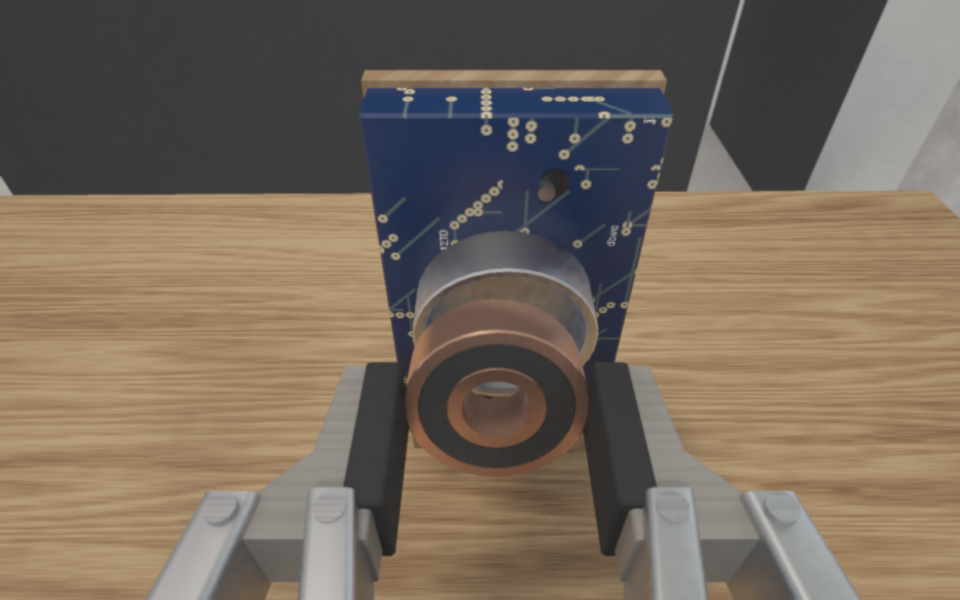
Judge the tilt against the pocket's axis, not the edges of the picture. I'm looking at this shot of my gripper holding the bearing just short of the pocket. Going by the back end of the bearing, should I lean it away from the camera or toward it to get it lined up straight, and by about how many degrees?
Away from the camera, 14°
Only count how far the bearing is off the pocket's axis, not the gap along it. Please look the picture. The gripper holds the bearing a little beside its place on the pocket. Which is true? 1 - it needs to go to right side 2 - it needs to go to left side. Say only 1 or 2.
1
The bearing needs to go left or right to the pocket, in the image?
Right
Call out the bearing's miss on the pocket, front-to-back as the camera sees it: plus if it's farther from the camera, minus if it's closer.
-0.7 mm
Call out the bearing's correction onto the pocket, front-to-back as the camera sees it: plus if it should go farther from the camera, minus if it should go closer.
+0.7 mm
